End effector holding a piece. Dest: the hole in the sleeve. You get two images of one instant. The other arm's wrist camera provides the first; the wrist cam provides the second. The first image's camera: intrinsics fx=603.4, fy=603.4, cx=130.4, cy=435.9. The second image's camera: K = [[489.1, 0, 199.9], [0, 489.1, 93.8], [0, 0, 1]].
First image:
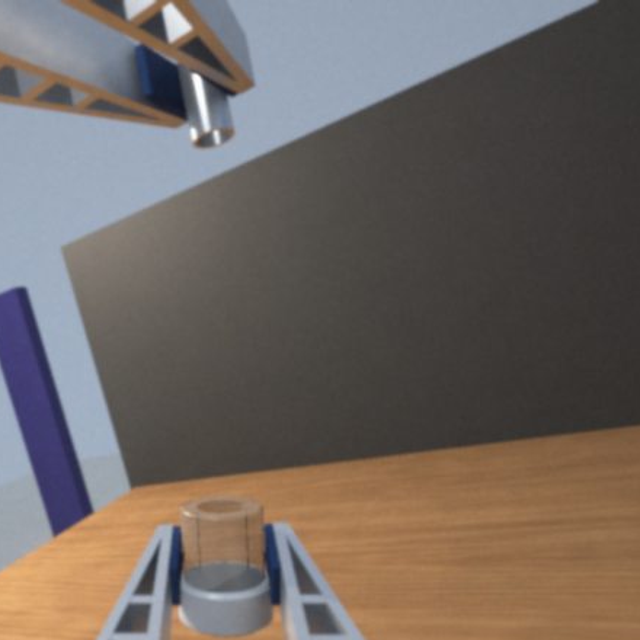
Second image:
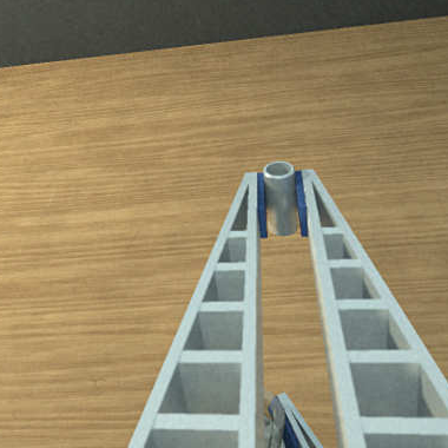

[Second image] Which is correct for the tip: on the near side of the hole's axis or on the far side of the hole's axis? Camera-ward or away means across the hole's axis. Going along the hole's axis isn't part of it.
Far side
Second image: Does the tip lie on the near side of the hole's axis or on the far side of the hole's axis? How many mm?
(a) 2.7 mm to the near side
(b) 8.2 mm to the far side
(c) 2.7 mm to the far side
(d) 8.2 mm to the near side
c
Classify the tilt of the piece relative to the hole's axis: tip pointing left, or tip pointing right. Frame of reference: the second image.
Right
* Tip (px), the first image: (213, 138)
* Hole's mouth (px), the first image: (221, 506)
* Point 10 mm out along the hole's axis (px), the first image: (219, 458)
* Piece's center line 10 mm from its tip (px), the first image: (203, 86)
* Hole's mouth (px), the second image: (259, 411)
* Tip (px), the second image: (283, 226)
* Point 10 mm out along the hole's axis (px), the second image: (262, 390)
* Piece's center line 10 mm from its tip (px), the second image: (280, 195)
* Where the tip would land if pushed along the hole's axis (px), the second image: (260, 403)
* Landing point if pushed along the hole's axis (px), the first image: (228, 503)
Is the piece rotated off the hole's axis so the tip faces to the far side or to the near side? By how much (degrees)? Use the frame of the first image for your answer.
5° to the near side
